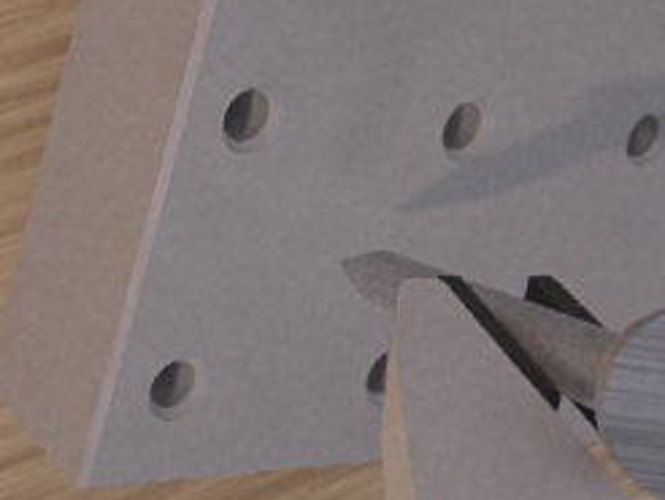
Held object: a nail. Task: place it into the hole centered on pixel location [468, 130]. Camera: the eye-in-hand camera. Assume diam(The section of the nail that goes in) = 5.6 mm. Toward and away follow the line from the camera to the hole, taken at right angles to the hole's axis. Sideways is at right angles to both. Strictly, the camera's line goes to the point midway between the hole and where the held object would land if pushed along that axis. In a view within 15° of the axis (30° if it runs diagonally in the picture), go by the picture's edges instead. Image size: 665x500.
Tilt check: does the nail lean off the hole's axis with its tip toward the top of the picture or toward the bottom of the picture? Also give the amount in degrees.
Down, 8°
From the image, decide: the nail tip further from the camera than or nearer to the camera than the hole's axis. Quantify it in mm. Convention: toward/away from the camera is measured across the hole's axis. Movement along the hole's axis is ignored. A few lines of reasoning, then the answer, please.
Tip at (344, 263), hole at (468, 130)
Gap along the axis ≈ 8.4 mm
Pushed straight in, it lands at (286, 224)
Its miss has a component of 107.0 px nearer to the camera
Scale that way ≈ 6.16 px/mm
Offset = 107.0 / 6.16 = 17.4 mm
So: Nearer, 17.4 mm
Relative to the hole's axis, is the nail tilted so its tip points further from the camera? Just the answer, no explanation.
Yes
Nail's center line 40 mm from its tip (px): (604, 370)
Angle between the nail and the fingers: 25°
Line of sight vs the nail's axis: 26°
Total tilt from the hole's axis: 28°
